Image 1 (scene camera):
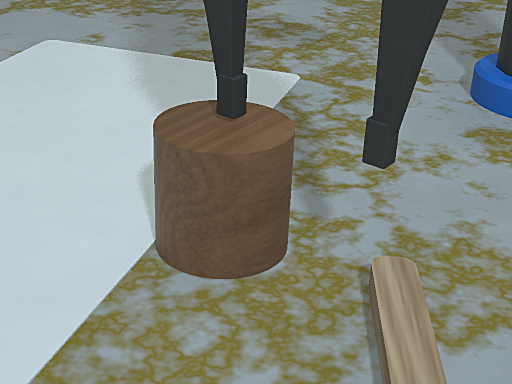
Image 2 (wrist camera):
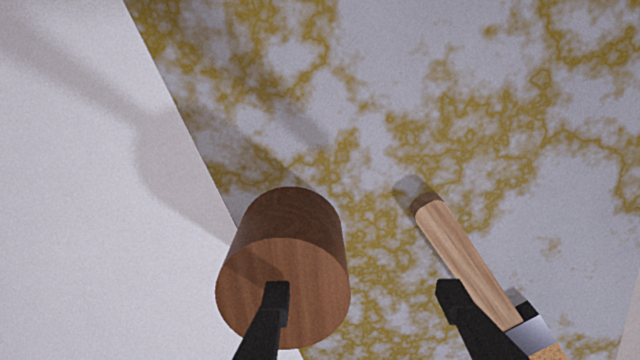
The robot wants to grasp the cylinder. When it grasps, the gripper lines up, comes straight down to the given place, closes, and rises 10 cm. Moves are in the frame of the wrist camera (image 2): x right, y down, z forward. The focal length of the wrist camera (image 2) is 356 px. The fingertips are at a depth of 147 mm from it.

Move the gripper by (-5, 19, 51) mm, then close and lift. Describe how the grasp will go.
A finger hits the cylinder on the way in.
